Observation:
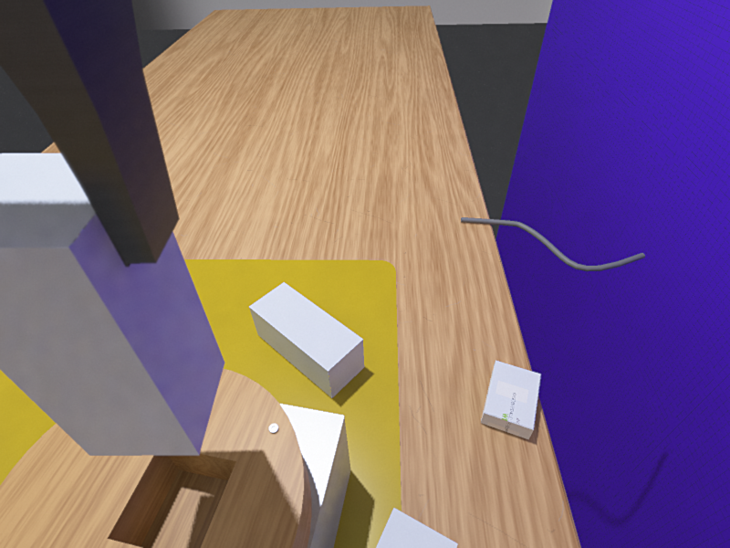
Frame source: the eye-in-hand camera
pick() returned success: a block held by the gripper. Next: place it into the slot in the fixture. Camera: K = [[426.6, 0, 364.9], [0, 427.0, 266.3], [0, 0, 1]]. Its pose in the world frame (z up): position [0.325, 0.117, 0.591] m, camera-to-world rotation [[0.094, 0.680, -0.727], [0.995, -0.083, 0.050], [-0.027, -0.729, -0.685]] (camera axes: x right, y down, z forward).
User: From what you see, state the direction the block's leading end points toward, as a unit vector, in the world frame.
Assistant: [0.00, -0.02, -1.00]
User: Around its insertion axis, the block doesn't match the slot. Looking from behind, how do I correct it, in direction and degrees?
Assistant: Clockwise by 12.0°
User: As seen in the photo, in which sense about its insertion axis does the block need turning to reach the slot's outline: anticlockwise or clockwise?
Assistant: clockwise
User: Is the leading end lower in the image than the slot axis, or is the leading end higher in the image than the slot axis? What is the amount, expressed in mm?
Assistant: 14.5 mm higher
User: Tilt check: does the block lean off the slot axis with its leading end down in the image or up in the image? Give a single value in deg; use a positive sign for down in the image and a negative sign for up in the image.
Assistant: 0.0
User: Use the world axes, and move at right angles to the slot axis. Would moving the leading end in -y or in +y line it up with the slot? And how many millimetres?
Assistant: 7.3 mm -y
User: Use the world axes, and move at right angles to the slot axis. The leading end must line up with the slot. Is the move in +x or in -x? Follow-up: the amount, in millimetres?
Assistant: 13.9 mm +x
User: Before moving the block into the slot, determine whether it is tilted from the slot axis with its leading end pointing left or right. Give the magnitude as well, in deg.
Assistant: 1.4° left
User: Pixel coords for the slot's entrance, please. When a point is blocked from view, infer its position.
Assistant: [175, 497]
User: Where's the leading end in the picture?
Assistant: [163, 405]
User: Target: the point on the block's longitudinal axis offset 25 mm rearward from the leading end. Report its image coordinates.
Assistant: [136, 363]
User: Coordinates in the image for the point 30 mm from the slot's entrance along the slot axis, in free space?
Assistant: [146, 466]
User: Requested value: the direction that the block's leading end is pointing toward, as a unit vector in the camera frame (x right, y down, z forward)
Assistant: [0.00, 0.73, 0.68]
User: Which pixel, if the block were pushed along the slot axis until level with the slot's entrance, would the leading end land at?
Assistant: [201, 459]
